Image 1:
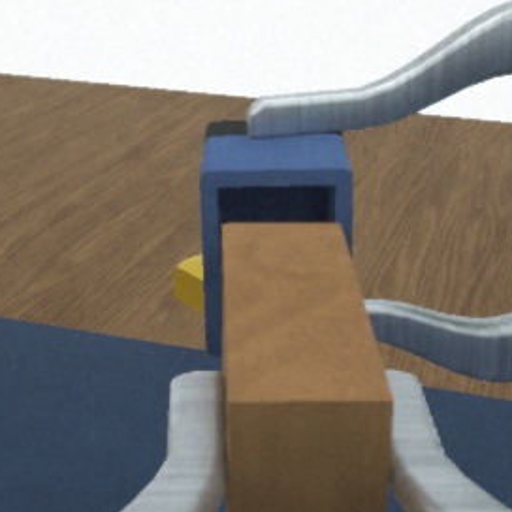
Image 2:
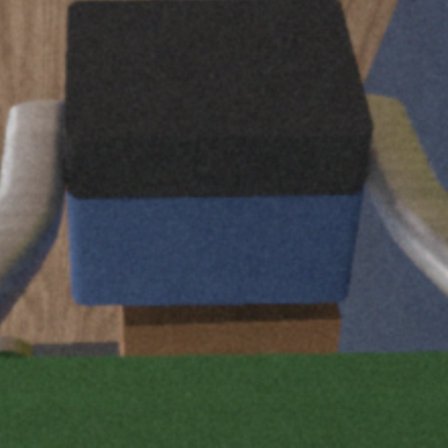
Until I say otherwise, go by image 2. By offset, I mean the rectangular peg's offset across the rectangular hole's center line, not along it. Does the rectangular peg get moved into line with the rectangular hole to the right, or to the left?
left

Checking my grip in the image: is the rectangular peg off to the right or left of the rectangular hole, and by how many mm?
Right, 2.7 mm

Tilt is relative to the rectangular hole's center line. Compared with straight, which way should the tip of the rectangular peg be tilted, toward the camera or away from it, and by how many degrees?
Toward the camera, 2°

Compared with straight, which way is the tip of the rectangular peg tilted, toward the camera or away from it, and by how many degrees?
Away from the camera, 2°
